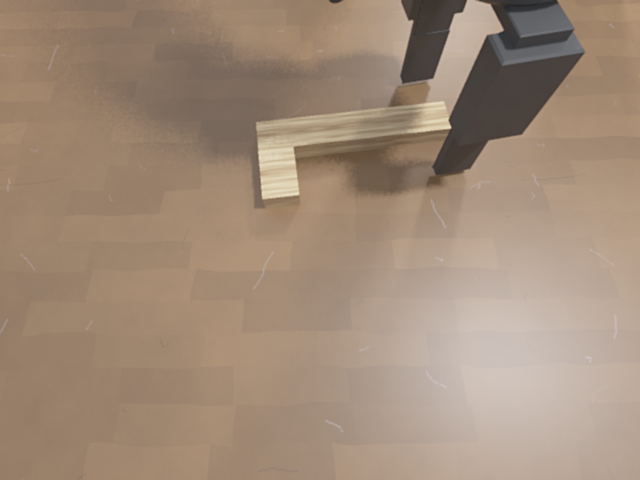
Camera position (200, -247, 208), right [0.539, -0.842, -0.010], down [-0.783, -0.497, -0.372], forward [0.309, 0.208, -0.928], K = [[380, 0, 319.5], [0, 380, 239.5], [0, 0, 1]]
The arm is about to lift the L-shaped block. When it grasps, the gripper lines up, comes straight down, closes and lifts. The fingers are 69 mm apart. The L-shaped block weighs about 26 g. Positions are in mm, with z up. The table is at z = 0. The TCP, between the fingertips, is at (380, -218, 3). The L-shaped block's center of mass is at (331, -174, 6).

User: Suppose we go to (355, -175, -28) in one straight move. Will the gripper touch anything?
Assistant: Yes
